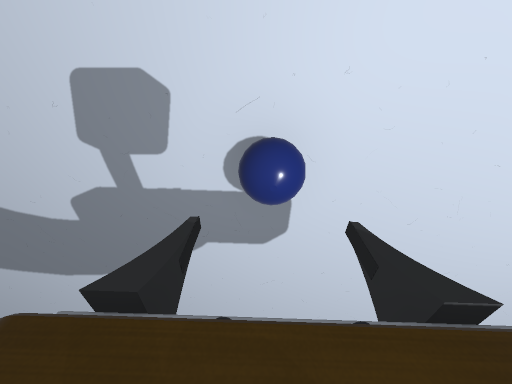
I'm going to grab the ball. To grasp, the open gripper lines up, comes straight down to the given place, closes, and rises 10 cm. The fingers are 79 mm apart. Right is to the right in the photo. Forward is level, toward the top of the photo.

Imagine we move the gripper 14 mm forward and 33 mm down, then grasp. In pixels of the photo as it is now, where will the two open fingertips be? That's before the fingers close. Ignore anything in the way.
[210, 172] and [332, 176]

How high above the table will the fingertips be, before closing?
25 mm

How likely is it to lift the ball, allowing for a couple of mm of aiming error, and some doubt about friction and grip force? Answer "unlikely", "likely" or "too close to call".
likely
